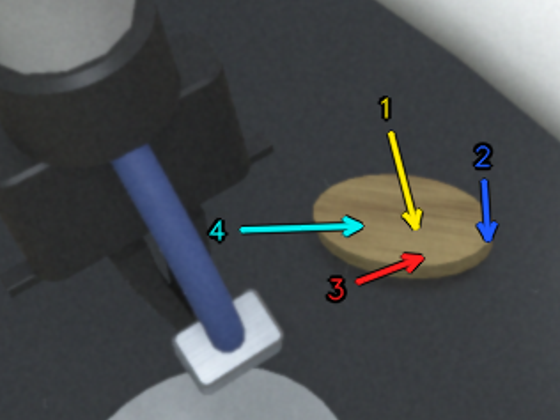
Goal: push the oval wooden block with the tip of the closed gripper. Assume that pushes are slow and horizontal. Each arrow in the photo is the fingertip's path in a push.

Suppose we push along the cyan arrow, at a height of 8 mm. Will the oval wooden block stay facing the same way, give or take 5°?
Yes.
